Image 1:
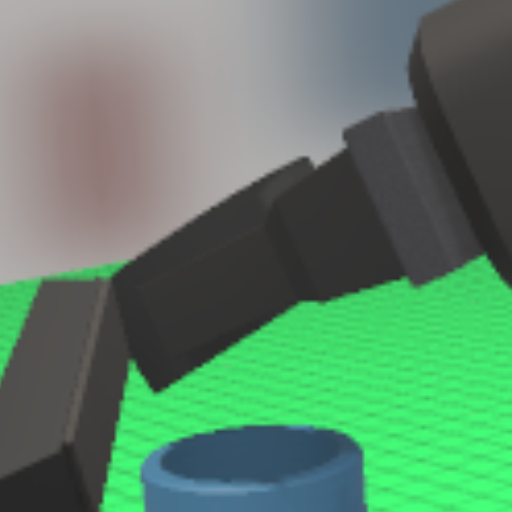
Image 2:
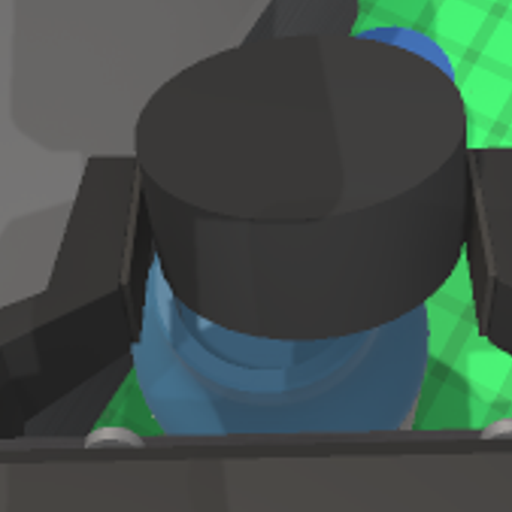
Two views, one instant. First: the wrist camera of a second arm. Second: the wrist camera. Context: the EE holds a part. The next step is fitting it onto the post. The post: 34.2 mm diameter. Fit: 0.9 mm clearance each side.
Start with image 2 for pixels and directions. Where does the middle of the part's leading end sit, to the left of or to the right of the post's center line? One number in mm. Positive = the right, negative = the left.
6.7
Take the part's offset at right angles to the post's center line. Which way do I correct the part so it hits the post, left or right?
left
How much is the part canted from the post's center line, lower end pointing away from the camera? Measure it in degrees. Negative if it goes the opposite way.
-30
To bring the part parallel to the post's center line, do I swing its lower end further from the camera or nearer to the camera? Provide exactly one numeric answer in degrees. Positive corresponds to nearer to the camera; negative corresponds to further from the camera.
-30
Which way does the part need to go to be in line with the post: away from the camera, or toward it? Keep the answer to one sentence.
It needs to go away from the camera.
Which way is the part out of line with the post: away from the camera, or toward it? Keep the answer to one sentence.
It is out of line toward the camera.
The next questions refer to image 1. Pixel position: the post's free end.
(250, 453)
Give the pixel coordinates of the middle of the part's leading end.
(262, 325)
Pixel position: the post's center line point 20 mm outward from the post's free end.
(239, 325)
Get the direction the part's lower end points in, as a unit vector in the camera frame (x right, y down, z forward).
[0.53, 0.84, 0.10]
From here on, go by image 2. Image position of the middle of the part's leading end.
(310, 233)
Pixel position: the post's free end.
(267, 275)
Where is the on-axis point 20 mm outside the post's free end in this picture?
(255, 225)
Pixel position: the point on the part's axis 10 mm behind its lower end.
(304, 171)
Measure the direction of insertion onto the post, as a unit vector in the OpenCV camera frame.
[0.05, 0.37, 0.93]
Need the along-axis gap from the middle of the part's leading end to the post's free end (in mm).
18.5
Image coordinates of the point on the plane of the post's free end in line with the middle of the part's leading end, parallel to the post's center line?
(315, 279)
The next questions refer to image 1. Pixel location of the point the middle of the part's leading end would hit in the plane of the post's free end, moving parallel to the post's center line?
(272, 441)
